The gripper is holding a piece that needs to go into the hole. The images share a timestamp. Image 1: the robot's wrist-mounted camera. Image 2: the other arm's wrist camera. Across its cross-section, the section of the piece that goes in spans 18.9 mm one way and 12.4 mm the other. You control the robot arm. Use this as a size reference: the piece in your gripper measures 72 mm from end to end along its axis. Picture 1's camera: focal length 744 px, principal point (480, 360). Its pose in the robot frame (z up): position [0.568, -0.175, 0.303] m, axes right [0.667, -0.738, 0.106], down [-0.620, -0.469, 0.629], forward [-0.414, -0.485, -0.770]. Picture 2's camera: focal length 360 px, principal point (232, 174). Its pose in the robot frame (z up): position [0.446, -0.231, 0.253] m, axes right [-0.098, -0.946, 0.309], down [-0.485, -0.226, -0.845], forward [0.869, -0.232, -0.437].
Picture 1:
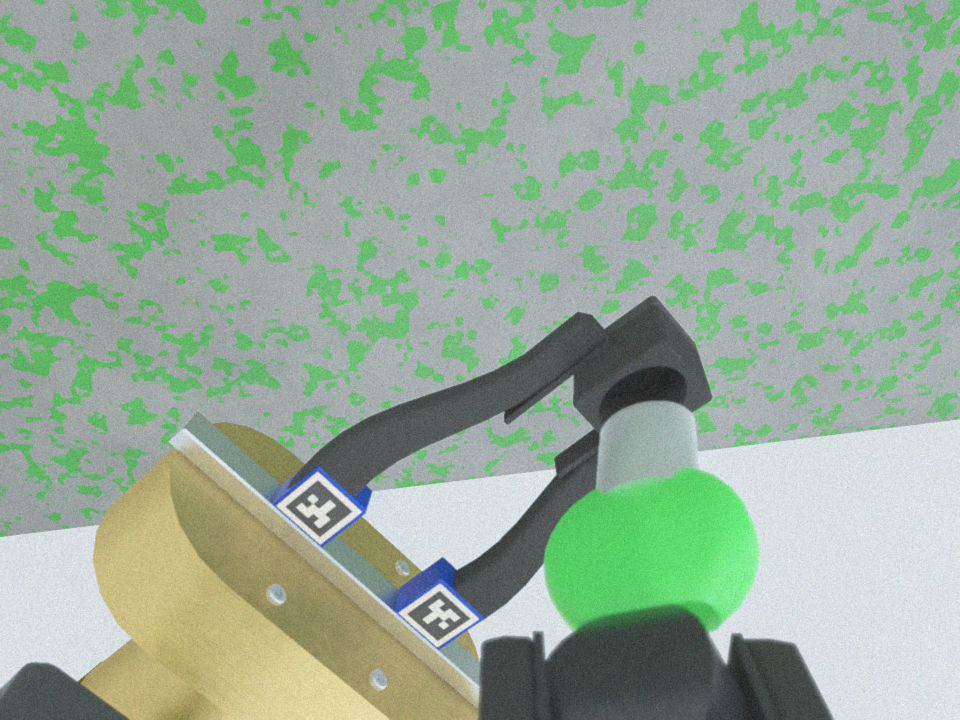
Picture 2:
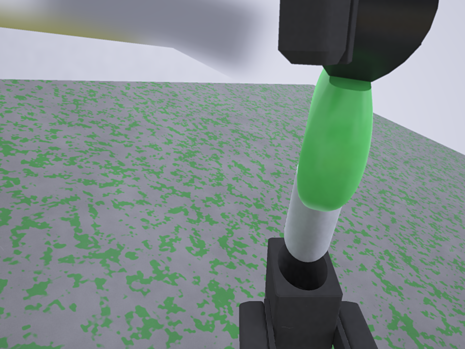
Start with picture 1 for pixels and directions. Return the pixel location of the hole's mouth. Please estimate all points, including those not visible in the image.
(641, 401)
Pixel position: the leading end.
(646, 426)
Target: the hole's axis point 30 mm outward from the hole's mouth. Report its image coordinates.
(654, 487)
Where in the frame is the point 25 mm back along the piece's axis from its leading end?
(646, 519)
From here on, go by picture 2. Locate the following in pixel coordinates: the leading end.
(306, 236)
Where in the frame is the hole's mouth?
(302, 263)
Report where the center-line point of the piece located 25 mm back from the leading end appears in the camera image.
(326, 160)
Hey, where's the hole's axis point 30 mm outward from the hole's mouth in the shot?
(313, 169)
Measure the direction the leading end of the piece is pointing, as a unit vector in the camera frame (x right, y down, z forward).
[-0.06, 0.80, 0.59]
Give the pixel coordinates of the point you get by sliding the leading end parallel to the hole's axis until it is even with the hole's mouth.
(303, 263)
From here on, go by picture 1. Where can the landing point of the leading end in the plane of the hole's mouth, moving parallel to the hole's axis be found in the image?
(642, 402)
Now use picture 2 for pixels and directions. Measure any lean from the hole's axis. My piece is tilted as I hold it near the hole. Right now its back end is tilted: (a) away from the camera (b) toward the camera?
b
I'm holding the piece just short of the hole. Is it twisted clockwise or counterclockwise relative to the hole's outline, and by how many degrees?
Clockwise, 15 degrees.
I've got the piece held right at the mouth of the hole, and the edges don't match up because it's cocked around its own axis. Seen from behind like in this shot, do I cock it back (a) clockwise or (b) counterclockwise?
b
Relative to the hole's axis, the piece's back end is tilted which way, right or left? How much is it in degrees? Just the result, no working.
5° right
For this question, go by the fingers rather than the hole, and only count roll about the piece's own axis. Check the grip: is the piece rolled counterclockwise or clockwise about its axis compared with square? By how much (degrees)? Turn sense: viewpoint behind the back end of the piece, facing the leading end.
28° counterclockwise
